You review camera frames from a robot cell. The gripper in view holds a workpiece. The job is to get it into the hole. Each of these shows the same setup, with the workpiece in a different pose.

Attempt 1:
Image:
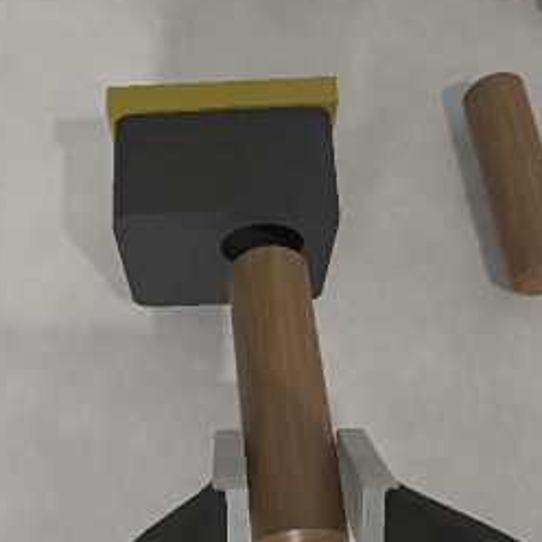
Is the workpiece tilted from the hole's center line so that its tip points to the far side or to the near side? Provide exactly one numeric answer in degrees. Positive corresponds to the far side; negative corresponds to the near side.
10
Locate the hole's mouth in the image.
x=261, y=246
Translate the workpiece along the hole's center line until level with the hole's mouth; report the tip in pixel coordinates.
x=264, y=230
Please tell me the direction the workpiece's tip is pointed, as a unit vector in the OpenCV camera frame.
[-0.05, -0.86, 0.50]

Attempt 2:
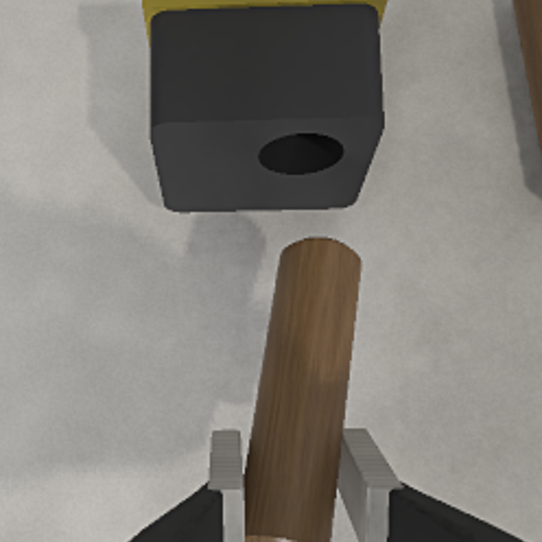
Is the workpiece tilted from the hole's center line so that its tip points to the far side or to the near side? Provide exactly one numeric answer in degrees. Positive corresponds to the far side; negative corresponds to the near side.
14
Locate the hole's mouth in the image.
x=300, y=155
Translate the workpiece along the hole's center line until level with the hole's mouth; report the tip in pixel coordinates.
x=316, y=142
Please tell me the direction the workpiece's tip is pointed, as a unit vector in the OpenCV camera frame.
[0.18, -0.90, 0.39]

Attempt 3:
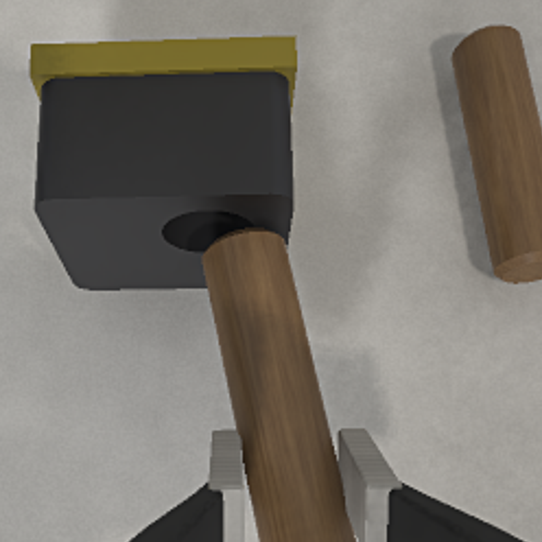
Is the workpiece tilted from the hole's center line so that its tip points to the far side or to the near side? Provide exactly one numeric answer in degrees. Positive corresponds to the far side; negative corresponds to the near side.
1
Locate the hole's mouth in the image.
x=208, y=232
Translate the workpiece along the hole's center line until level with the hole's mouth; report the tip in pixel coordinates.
x=241, y=234
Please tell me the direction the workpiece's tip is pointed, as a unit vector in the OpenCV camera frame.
[-0.18, -0.94, 0.27]

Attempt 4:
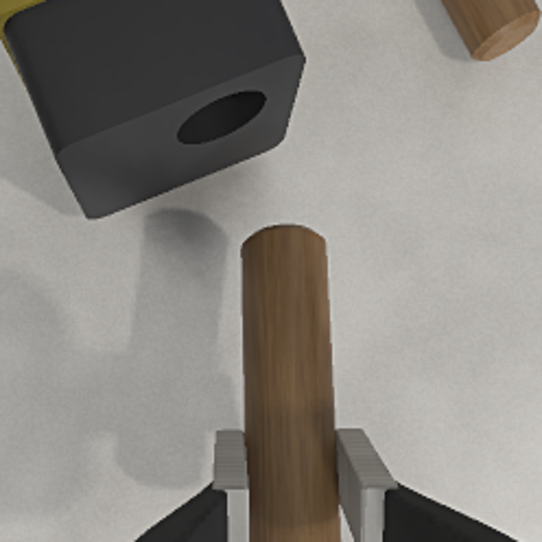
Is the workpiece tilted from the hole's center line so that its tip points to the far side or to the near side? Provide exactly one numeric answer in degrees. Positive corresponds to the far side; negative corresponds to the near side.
16
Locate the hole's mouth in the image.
x=221, y=118
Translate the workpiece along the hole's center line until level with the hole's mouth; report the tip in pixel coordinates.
x=234, y=123
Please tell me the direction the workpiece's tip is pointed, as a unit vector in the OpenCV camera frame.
[0.00, -0.97, 0.25]

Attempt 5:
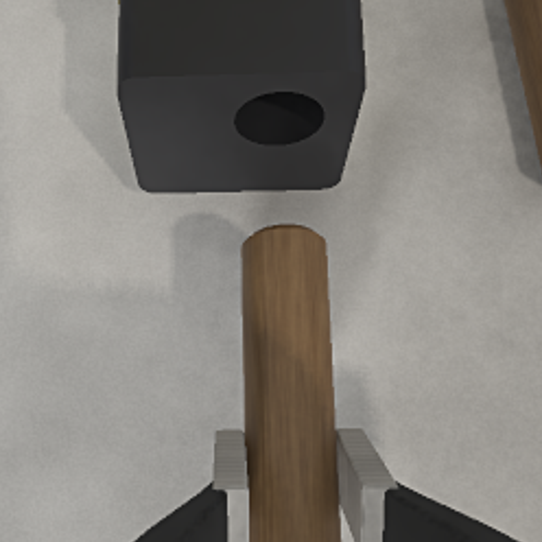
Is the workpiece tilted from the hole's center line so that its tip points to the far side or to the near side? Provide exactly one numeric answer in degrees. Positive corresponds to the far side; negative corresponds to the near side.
0
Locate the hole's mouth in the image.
x=279, y=120
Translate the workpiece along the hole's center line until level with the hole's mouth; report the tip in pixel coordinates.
x=279, y=120
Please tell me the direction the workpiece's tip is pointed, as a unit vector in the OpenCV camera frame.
[0.00, -0.97, 0.25]
